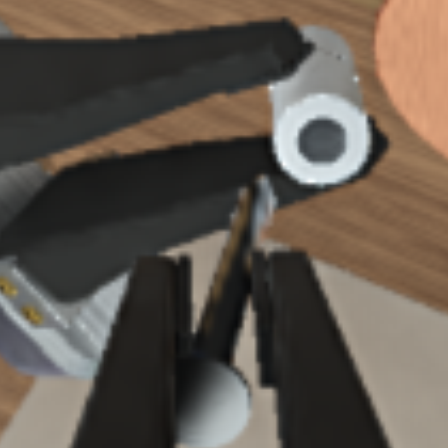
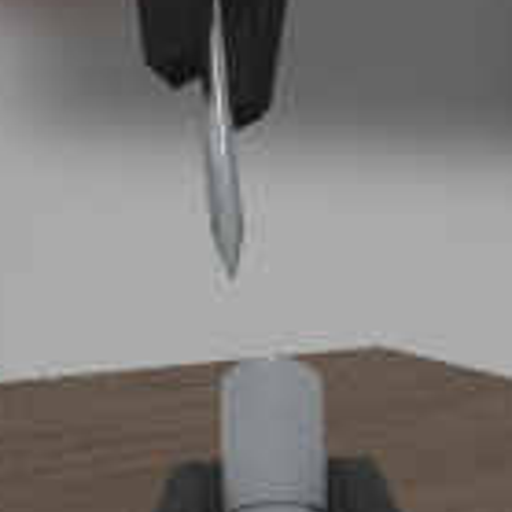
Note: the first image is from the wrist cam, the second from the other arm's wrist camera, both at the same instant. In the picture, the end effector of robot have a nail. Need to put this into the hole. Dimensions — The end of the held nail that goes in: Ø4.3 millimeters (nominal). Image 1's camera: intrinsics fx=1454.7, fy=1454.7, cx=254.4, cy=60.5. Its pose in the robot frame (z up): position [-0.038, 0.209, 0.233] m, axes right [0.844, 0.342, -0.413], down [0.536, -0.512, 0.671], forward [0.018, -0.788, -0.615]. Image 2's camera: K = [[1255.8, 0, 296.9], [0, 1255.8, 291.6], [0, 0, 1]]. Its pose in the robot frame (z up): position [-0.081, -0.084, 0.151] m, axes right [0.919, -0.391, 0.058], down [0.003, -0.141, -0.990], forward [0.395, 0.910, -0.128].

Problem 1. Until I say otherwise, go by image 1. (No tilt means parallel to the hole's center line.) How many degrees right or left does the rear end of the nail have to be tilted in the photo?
7° right.
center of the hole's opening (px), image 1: [322, 141]
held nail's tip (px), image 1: [263, 178]
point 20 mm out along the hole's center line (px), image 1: [331, 204]
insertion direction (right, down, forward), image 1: [-0.01, -0.31, 0.95]
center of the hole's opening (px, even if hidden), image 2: [271, 379]
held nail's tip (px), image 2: [232, 278]
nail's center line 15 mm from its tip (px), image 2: [221, 173]
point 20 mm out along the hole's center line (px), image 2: [266, 243]
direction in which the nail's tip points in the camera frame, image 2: [0.11, 0.91, -0.40]
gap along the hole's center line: 11 mm
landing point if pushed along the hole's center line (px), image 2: [233, 357]
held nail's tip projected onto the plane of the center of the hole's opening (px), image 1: [262, 144]
